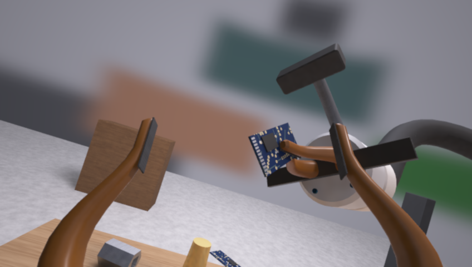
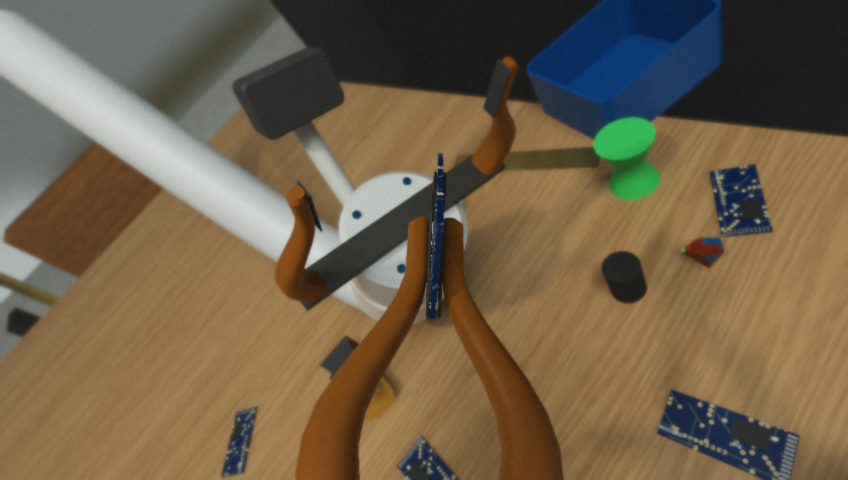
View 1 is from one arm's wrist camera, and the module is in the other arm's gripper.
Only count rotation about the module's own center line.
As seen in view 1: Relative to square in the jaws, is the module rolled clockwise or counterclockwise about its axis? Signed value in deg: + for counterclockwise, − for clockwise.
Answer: 3
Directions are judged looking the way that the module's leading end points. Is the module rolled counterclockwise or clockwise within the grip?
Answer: Clockwise
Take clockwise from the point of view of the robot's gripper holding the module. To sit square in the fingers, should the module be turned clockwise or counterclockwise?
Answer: Counterclockwise
